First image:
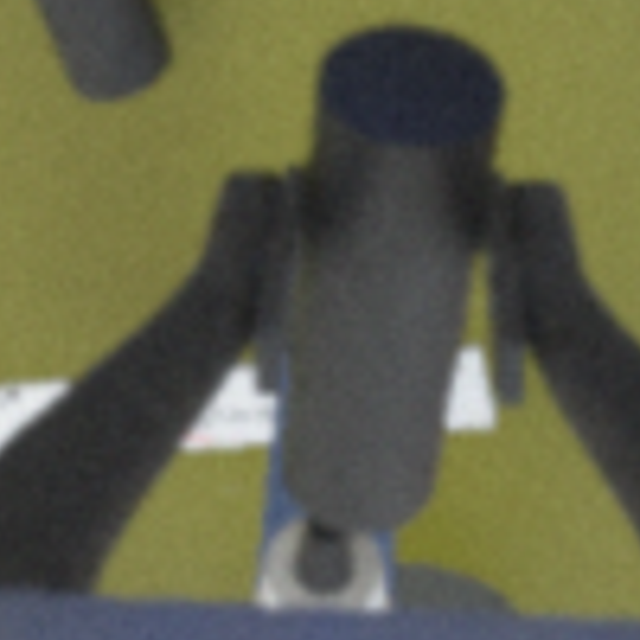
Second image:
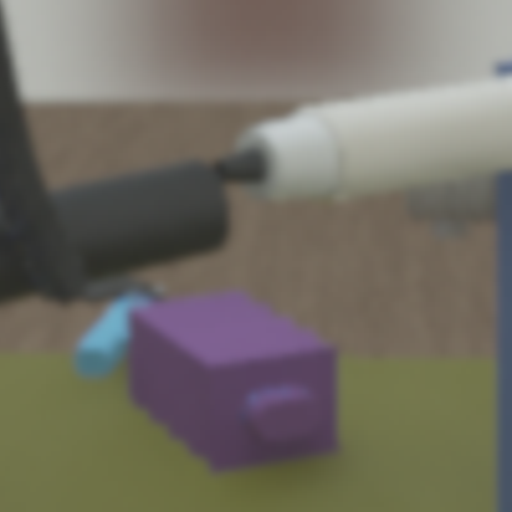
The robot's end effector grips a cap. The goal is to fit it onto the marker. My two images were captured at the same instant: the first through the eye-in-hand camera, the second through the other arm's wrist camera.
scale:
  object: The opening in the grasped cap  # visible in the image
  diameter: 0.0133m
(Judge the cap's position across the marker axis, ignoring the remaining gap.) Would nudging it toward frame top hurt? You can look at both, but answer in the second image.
No
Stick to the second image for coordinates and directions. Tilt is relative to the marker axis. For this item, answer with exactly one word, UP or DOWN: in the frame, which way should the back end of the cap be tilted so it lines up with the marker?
UP
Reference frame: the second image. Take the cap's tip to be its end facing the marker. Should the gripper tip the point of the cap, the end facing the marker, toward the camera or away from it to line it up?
Away from it
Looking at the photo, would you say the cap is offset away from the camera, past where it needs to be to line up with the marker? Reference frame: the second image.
Yes
